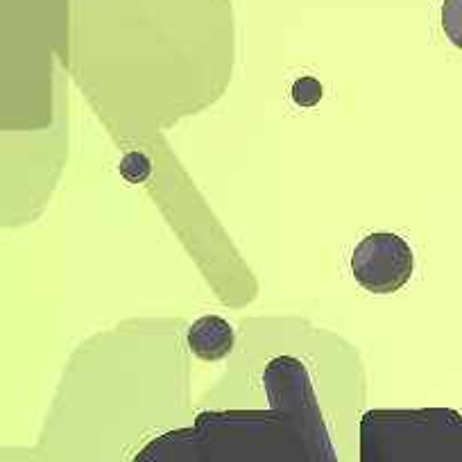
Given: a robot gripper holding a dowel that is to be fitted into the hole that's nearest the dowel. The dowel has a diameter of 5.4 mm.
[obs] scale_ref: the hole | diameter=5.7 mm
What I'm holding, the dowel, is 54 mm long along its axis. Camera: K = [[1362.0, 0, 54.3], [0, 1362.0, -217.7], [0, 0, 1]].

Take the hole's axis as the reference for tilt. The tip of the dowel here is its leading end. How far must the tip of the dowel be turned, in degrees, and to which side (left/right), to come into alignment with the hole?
2 degrees, left
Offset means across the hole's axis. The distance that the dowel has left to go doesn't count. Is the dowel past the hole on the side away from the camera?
Yes
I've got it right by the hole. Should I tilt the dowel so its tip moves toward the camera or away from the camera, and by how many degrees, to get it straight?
Tip toward the camera, 7°
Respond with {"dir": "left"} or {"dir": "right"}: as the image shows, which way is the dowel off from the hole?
{"dir": "right"}
